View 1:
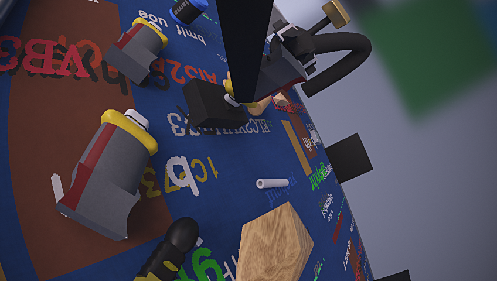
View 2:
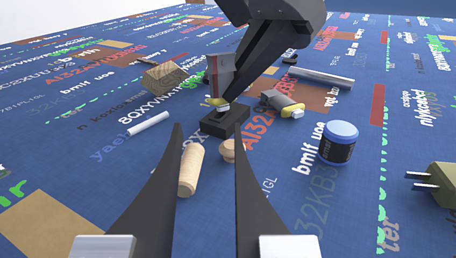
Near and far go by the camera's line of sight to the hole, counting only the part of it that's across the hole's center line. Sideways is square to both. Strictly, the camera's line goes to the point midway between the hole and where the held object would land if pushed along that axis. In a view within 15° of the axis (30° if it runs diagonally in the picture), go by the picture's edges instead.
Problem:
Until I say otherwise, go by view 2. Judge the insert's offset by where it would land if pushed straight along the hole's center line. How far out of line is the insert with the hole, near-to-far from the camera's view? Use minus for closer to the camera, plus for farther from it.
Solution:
+7.1 mm
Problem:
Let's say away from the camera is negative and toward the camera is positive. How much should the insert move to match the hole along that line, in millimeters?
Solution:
+7.1 mm
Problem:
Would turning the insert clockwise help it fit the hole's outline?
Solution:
No.
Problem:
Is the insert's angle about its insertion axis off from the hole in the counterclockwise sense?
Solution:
No.
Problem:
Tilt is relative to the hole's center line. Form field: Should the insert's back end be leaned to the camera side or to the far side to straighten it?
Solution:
The back end should be leaned 10° to the camera side.
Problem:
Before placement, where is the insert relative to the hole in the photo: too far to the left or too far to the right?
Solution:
It's too far to the right.
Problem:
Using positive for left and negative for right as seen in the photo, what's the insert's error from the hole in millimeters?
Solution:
-3.8 mm
